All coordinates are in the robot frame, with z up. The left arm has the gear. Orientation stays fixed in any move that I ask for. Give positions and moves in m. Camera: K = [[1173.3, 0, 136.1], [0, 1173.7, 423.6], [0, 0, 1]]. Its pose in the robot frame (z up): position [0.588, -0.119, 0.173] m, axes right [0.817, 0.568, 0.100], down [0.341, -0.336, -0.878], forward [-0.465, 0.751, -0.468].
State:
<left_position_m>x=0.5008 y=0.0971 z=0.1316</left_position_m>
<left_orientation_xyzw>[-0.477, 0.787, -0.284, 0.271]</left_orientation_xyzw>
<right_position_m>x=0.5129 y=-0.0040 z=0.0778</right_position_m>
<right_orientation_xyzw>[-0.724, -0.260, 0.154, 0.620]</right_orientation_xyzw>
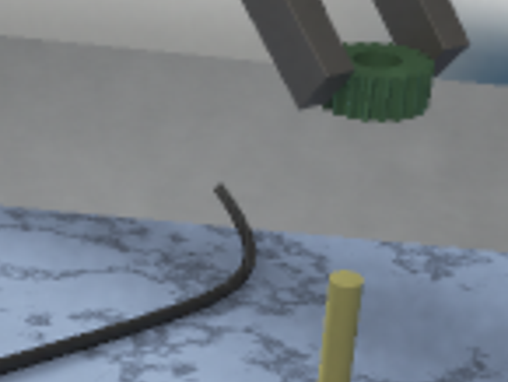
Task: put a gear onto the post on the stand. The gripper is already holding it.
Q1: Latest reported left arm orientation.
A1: [-0.477, 0.787, -0.284, 0.271]
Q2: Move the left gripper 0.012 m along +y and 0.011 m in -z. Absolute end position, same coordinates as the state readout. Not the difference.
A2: x=0.5008 y=0.1091 z=0.1206
